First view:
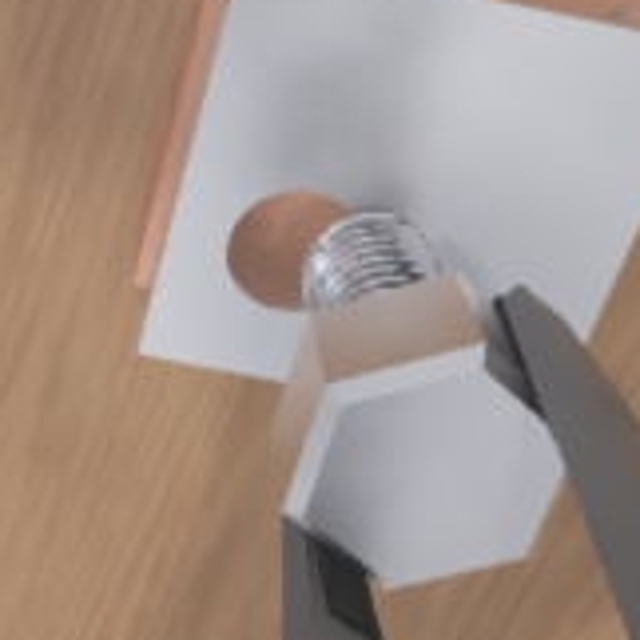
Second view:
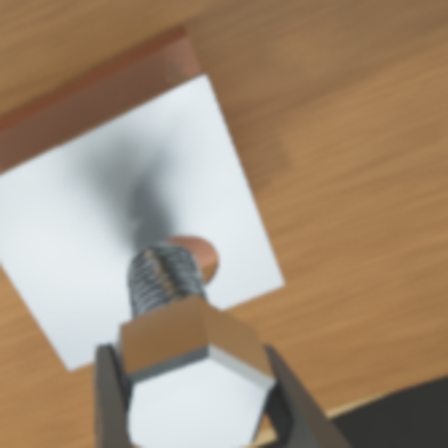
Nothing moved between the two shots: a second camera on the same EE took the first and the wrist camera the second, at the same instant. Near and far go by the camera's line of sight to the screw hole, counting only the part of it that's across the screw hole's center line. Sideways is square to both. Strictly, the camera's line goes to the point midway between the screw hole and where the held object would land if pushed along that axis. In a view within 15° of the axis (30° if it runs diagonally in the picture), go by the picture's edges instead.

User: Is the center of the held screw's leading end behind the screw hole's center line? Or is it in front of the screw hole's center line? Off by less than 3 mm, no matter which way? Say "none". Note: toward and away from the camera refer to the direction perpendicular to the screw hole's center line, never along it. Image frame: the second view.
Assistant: in front
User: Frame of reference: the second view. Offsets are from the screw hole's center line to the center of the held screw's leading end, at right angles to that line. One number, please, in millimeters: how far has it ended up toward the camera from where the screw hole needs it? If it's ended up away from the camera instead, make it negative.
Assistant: +8 mm
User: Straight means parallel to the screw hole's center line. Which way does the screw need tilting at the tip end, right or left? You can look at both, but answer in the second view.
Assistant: Left
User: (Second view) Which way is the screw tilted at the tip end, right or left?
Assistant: Right
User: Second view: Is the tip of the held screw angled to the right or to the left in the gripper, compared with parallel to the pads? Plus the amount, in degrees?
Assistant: right, 2.0°
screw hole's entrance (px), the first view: (295, 252)
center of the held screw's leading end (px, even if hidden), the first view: (368, 270)
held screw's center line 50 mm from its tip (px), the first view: (429, 460)
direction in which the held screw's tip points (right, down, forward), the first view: [0.03, -0.52, 0.85]
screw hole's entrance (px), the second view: (182, 266)
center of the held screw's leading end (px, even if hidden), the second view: (161, 272)
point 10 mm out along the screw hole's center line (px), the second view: (189, 287)
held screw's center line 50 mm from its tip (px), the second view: (190, 400)
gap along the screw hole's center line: 11 mm
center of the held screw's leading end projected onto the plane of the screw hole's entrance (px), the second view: (154, 250)
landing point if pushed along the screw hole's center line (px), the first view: (360, 236)
